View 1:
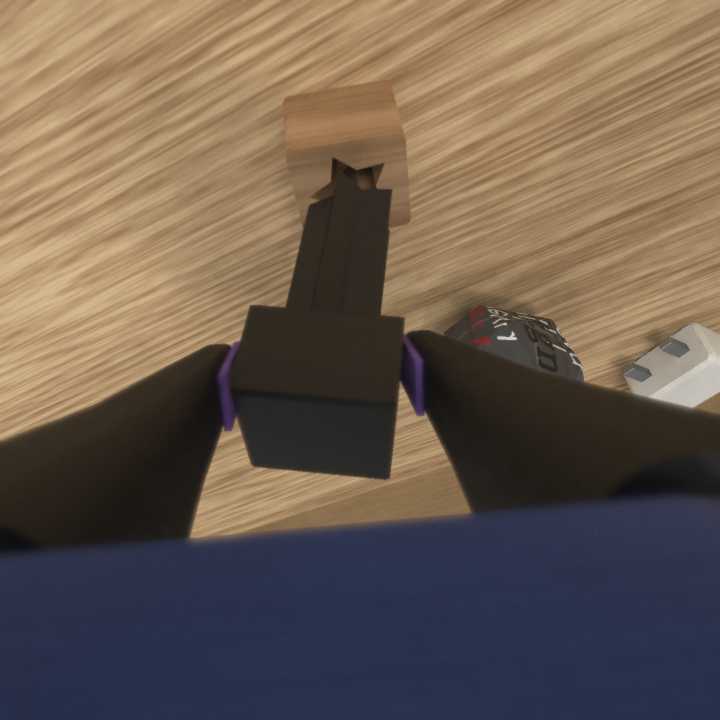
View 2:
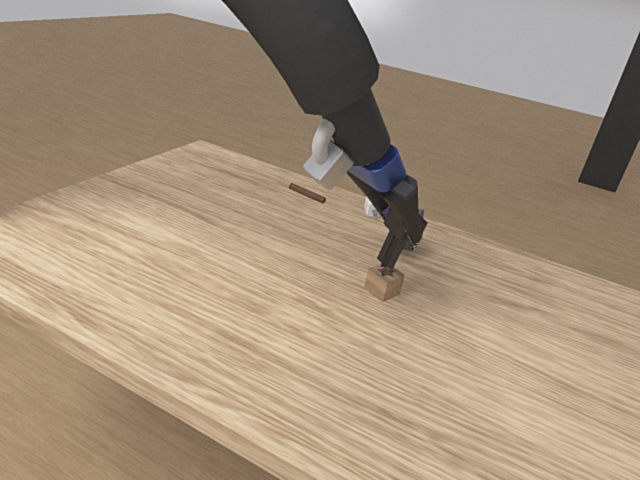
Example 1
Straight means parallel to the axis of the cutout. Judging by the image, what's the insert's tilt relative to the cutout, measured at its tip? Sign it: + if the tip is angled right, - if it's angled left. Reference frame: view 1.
12°
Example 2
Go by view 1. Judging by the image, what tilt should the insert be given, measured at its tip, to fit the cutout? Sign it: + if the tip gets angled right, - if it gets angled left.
-12°
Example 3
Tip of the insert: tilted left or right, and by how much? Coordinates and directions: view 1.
Right by 12°
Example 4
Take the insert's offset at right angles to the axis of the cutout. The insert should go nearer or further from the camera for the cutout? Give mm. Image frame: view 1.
Further, 4.8 mm.
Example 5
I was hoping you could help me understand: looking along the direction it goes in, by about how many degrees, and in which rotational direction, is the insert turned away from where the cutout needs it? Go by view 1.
7° clockwise
